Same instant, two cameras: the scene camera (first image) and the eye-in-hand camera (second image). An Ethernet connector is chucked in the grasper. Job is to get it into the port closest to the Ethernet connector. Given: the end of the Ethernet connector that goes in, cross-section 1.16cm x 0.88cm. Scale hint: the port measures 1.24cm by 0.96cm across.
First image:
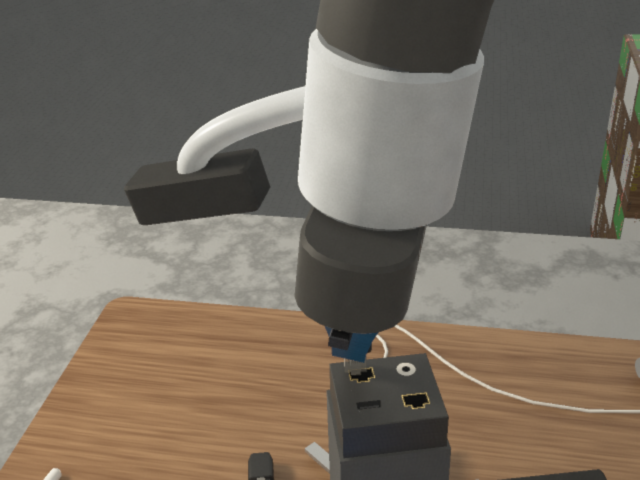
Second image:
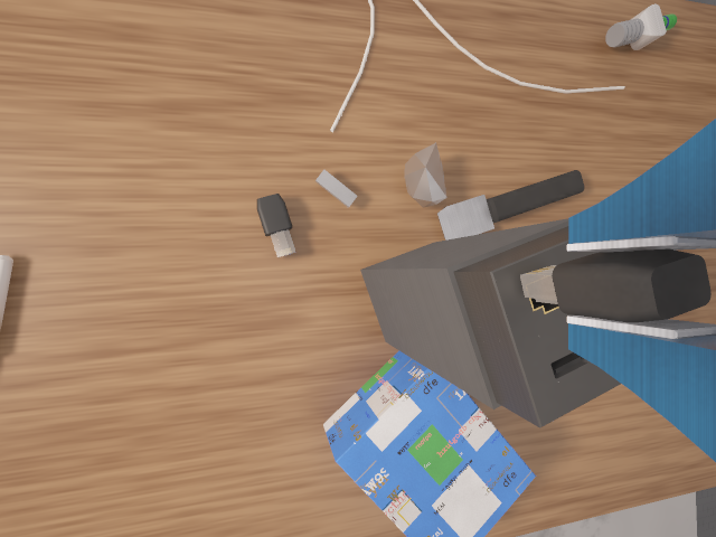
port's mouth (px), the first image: (361, 373)
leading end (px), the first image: (355, 368)
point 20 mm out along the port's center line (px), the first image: (361, 345)
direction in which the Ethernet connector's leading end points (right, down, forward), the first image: [0.04, 0.84, 0.55]
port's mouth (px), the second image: (547, 290)
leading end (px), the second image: (538, 281)
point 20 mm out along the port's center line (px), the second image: (609, 294)
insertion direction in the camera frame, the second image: [-0.23, 0.01, 0.97]
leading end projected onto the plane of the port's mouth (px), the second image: (535, 281)
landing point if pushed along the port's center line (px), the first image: (355, 369)
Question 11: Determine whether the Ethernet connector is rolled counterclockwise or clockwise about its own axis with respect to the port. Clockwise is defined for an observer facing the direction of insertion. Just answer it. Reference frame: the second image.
clockwise
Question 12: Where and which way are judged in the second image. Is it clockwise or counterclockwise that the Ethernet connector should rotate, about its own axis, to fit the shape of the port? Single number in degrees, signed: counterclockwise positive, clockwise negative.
+6
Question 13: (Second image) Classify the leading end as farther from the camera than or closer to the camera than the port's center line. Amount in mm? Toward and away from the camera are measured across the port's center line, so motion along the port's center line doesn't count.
closer, 4 mm
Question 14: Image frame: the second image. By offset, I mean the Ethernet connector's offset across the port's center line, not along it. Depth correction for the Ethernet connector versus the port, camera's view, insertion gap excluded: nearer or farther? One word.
farther
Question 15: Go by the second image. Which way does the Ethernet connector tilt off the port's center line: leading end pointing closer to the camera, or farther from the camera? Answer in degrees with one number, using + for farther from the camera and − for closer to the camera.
0
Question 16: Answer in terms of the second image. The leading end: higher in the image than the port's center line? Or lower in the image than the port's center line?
higher
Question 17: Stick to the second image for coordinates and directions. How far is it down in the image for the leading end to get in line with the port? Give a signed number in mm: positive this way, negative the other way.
+3
